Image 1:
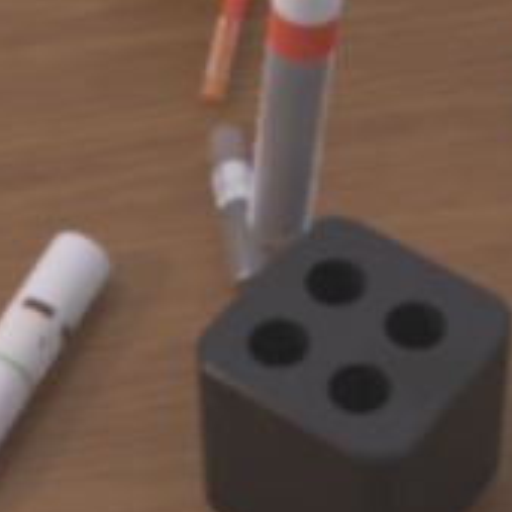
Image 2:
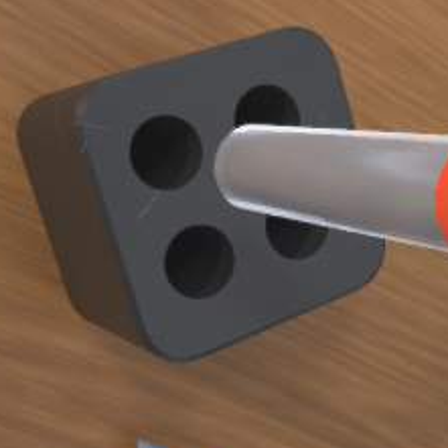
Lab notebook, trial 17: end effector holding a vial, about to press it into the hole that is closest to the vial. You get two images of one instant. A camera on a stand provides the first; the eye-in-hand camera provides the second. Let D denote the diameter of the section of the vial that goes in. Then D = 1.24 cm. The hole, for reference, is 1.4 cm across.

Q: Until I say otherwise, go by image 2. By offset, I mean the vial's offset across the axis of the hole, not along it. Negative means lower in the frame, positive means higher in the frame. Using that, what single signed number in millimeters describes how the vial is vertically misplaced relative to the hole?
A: -2.7 mm
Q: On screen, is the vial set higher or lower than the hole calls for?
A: lower
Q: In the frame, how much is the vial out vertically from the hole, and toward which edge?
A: 2.7 mm, toward the bottom edge
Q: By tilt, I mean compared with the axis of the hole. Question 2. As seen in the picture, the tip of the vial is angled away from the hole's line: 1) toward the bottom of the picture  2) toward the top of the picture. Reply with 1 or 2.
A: 2
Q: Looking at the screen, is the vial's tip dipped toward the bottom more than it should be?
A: No
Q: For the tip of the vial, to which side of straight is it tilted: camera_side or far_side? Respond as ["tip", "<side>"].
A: ["tip", "camera_side"]
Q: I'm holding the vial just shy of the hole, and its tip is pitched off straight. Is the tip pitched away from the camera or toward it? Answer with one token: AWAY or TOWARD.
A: TOWARD
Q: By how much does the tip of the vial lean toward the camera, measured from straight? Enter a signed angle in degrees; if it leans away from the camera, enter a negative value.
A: 4°
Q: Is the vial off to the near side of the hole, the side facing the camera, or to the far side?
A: near
